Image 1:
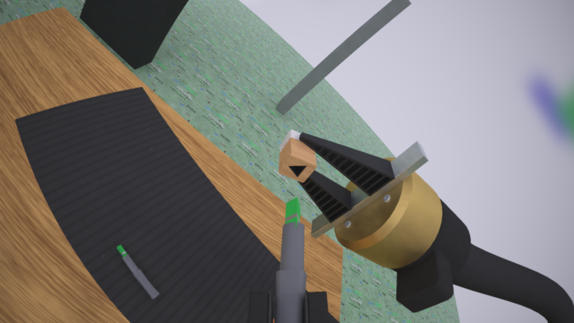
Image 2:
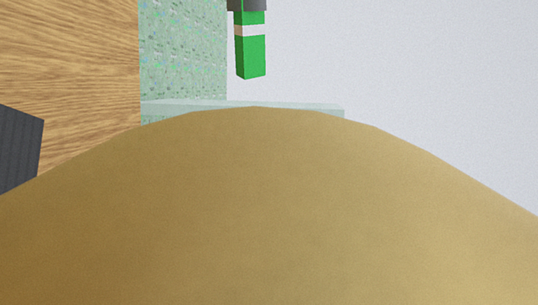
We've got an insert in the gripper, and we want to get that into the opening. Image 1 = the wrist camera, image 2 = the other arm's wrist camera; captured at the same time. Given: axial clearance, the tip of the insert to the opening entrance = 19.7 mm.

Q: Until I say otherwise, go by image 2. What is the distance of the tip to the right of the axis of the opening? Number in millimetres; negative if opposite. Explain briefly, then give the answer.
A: Tip at (248, 77), opening at (263, 154)
Gap along the axis ≈ 19.7 mm
Pushed straight in, it lands at (249, 154)
Its miss has a component of 14.1 px to the left
Scale that way ≈ 3.94 px/mm
Offset = 14.1 / 3.94 = 3.6 mm
=> -3.6
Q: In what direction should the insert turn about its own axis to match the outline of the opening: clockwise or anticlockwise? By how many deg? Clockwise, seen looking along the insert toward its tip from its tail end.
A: 42° clockwise
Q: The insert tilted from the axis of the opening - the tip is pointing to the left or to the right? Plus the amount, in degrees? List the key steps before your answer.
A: Tip at (248, 77)
10 mm back along its center line: (247, 33)
If it were straight, that would be at (248, 33)
The difference has a component of 1.3 px to the left
At about 4.4 px/mm, that's 1.3 / 4.4 = 0.3 mm
Its tail end leans asin(0.3 / 10) = 2° that way, so its tip points to the right
=> 2° right
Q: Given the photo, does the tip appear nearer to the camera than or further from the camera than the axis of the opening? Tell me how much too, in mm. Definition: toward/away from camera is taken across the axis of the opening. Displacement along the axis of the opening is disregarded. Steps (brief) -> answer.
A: Image 2: tip at (248, 77), opening at (263, 154)
Image 1: tip at (294, 201), opening at (297, 169)
Let g be the gap along the axis, d the offset away from image 2's camera, and s the offset to the right in image 2
s ≈ -3.6 mm
In image 2 it looks 18.2 mm out along the axis: 0.93 g + 0.37 d + 0.01 s = 18.2
In image 1 it looks -1.9 mm across the axis (right is positive): -0.79 d + 0.61 s = -1.9
Solving: g = 19.8 mm, d = -0.4 mm
=> 0.4 mm nearer
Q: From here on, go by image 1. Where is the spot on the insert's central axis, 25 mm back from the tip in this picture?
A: (292, 245)
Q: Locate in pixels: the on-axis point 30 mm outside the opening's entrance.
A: (298, 214)
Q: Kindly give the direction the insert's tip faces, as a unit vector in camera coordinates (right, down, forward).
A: [0.05, -0.68, 0.73]
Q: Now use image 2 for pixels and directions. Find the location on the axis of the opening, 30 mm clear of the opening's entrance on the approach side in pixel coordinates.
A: (264, 31)
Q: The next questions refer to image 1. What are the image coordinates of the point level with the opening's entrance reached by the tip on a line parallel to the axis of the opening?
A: (294, 173)
